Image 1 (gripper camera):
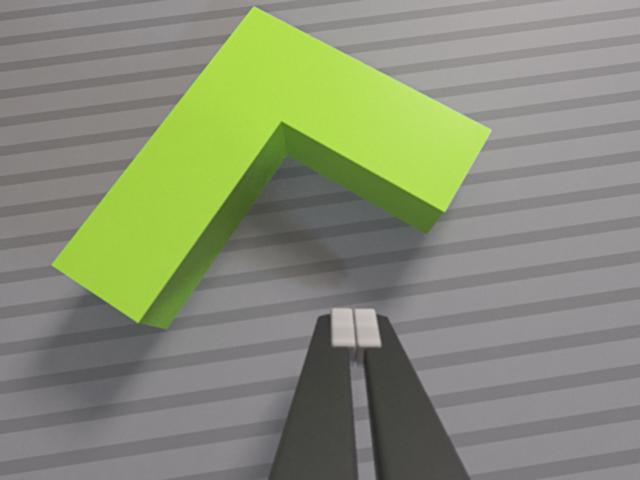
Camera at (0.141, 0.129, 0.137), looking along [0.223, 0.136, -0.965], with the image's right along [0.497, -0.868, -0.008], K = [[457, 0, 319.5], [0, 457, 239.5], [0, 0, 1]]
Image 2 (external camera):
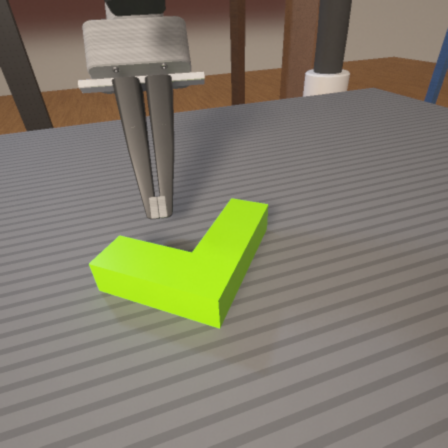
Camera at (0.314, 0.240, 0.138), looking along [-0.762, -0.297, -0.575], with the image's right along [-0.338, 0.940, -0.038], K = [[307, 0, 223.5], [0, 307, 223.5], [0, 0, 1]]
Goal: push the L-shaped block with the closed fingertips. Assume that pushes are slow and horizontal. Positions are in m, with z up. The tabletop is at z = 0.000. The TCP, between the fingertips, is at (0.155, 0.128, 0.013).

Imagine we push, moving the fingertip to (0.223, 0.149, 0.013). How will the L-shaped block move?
It slides, and turns counterclockwise by about 35° (seen from above).
